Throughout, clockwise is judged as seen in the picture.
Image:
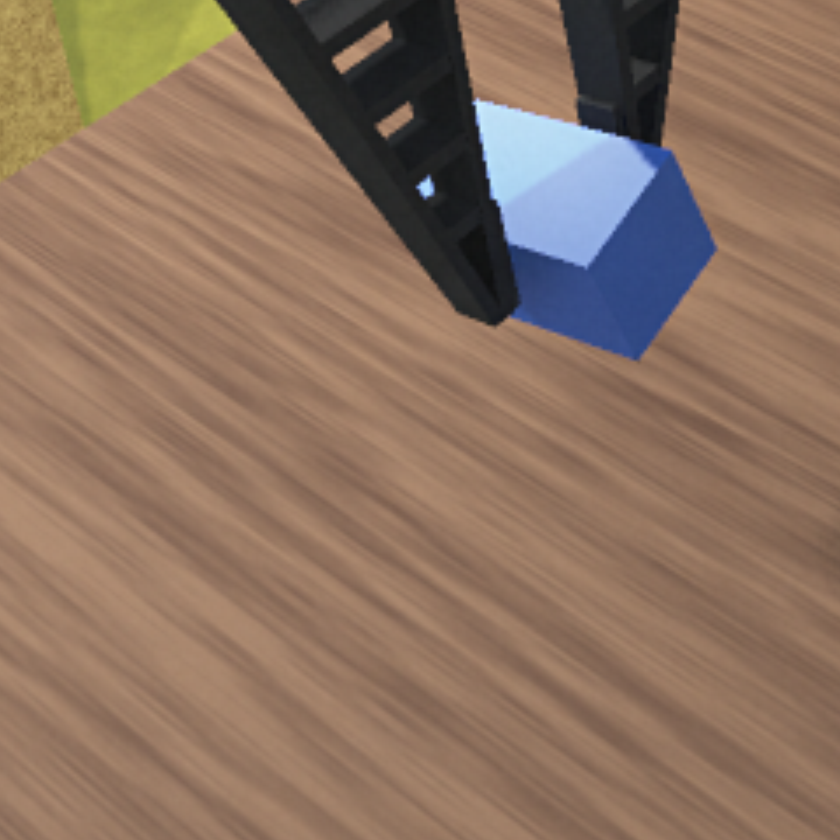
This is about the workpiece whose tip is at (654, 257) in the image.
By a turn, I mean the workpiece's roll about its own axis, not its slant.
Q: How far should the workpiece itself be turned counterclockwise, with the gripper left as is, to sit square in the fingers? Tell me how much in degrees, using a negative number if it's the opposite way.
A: -17
